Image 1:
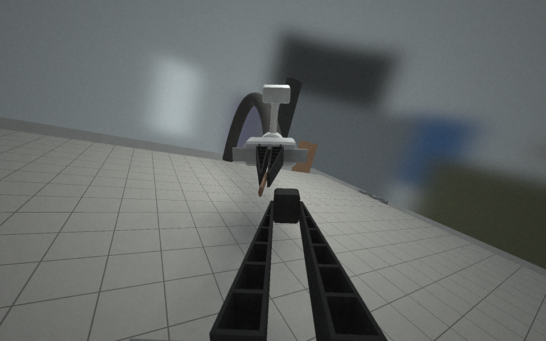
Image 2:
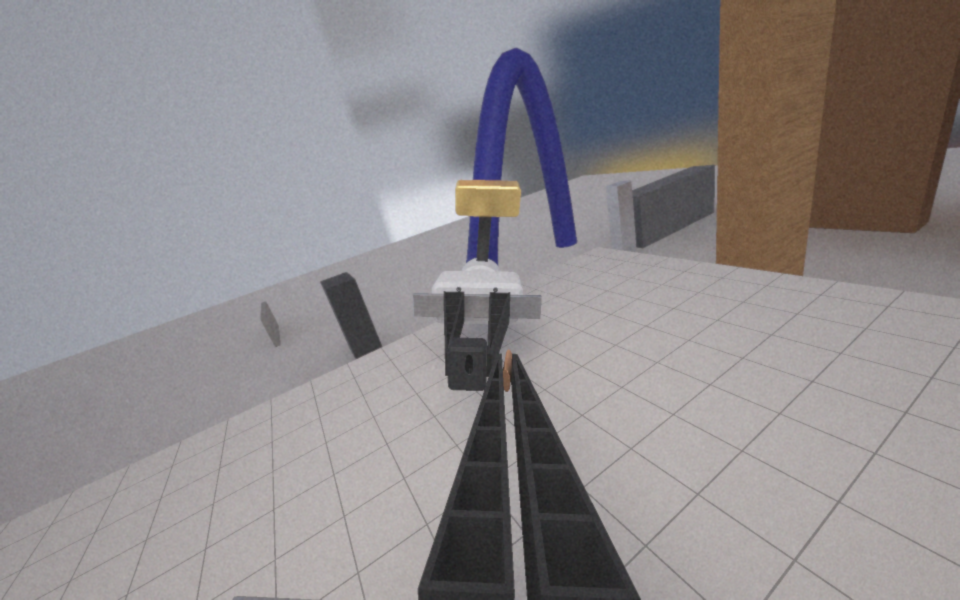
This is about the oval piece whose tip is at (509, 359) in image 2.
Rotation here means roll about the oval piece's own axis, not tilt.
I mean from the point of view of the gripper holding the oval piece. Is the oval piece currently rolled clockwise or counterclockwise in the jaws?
counterclockwise
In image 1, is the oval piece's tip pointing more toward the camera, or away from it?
toward
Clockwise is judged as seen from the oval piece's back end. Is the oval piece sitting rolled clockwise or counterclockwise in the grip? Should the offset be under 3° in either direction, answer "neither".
counterclockwise
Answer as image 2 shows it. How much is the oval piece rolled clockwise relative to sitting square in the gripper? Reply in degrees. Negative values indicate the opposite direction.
-6
